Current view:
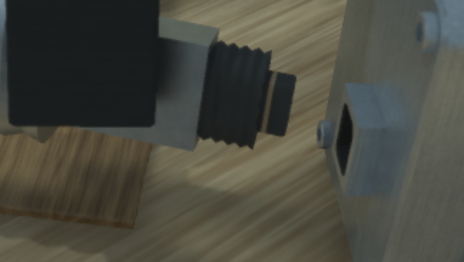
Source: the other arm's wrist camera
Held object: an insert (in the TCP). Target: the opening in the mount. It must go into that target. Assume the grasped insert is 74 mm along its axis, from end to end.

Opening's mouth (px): (344, 139)
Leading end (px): (290, 106)
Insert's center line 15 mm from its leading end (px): (209, 90)
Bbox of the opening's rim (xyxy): [335, 101, 353, 178]
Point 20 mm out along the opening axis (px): (237, 139)
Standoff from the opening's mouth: 11.1 mm
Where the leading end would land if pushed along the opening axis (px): (351, 106)
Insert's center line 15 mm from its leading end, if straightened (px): (207, 105)
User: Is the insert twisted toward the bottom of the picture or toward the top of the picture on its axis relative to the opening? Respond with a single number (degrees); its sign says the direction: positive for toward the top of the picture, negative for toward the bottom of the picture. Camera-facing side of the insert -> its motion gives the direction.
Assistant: 16
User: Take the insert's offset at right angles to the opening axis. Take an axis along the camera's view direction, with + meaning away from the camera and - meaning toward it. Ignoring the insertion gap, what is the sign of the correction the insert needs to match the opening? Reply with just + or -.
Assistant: +
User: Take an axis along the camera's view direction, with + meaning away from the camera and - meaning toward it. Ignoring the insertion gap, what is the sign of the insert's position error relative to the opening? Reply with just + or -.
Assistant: -
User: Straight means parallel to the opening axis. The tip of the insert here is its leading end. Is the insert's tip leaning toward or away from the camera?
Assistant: It's leaning toward the camera.
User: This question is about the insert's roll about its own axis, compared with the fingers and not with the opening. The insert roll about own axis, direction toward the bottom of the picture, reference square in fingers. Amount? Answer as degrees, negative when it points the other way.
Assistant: 1
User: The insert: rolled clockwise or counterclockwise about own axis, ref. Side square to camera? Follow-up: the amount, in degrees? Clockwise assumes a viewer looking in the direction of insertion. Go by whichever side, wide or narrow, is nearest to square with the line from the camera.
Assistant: 21 deg clockwise
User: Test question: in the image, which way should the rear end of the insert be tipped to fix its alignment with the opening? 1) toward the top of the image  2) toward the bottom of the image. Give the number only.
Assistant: 2
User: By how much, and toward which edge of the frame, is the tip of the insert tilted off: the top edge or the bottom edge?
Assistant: 11° toward the bottom edge
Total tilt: 17 deg
